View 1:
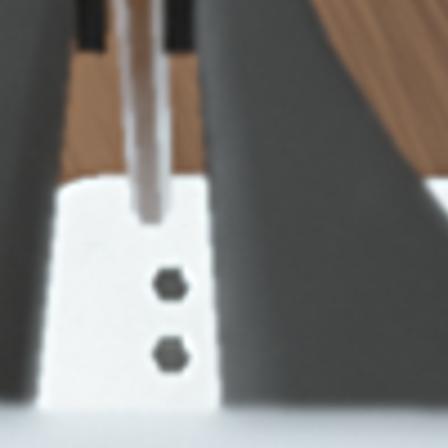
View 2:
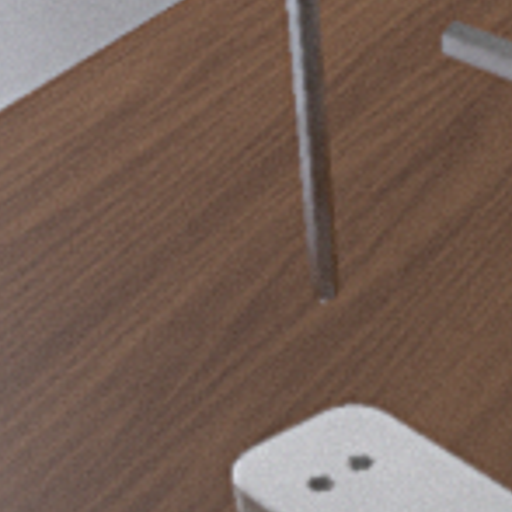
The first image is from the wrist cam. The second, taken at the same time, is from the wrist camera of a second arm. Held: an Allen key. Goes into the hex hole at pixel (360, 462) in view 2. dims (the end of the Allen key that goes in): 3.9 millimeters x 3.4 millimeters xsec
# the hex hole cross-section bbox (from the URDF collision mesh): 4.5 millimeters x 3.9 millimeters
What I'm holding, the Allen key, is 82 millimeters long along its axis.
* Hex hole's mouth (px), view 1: (172, 283)
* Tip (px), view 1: (151, 209)
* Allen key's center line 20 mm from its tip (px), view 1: (146, 125)
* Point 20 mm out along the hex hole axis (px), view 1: (176, 219)
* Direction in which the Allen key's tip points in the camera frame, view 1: [0.03, 0.54, 0.84]
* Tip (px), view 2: (325, 295)
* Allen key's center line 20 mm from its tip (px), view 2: (315, 159)
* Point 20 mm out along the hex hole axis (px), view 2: (352, 349)
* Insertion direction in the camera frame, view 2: [0.03, 0.79, 0.62]
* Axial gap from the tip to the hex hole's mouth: 0.029 m
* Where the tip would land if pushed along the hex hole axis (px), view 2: (339, 460)
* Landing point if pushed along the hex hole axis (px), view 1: (147, 302)
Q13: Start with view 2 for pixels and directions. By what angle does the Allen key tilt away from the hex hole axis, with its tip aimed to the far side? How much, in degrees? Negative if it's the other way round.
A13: -2
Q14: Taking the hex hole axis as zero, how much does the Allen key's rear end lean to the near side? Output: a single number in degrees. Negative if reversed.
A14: -2
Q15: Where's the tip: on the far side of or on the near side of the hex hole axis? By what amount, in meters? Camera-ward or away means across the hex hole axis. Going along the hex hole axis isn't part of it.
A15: 0.001 m to the far side
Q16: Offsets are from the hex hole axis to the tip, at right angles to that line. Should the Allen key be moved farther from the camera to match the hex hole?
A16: No
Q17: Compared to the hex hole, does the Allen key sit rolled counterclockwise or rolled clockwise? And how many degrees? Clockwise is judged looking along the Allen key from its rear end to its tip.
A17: Unclear from this view: somewhere between 7° clockwise and 21° counterclockwise. I'd look again from closer, or from another side.
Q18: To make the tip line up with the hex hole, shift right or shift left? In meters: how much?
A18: 0.003 m right
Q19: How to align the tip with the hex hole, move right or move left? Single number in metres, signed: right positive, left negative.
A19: 0.003
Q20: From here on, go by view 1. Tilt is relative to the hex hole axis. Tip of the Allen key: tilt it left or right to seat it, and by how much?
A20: Left by 2°
